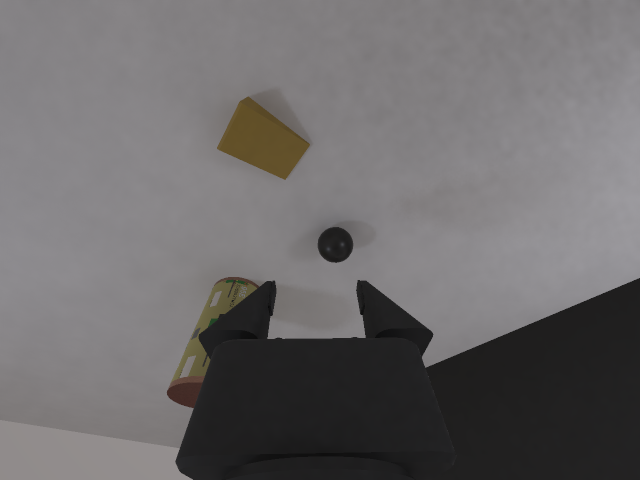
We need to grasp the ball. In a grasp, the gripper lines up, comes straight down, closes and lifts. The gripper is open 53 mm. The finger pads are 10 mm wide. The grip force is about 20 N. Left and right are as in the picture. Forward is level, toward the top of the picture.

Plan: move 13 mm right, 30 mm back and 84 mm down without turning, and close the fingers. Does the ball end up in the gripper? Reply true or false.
true

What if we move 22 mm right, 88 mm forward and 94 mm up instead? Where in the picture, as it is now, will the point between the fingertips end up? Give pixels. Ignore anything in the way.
(495, 378)

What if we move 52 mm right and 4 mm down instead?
(392, 279)

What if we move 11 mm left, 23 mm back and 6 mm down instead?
(302, 301)

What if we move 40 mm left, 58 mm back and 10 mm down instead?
(269, 323)

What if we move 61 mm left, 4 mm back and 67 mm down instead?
(247, 232)

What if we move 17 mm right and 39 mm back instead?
(339, 319)

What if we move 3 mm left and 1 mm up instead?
(311, 286)

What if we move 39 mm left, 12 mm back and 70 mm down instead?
(273, 236)
